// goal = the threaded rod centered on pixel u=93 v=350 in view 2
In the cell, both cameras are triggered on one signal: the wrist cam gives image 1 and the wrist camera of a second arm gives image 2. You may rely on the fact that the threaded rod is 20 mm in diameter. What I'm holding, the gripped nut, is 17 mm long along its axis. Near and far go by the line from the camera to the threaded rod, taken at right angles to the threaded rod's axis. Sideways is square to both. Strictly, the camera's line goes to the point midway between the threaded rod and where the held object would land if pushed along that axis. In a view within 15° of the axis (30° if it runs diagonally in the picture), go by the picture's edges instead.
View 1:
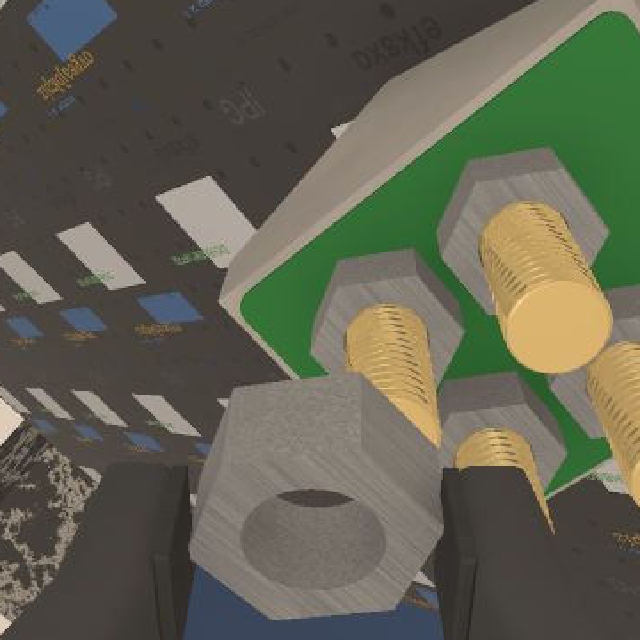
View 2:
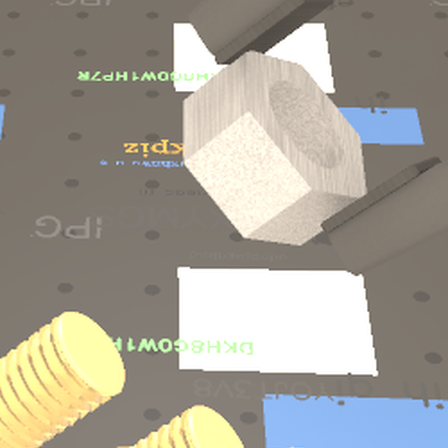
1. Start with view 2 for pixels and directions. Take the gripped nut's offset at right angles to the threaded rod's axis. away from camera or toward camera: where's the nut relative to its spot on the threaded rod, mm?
away from camera, 22 mm
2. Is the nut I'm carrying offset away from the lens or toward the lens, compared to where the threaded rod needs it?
It's offset away from the lens.
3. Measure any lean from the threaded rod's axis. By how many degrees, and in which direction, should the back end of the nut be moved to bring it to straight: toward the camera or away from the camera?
8°, away from the camera
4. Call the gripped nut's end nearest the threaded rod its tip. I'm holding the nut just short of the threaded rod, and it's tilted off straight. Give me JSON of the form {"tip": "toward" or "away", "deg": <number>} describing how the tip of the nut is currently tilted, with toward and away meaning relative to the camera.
{"tip": "away", "deg": 8}
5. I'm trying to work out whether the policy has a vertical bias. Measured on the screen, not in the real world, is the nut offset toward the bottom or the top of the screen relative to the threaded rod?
Top
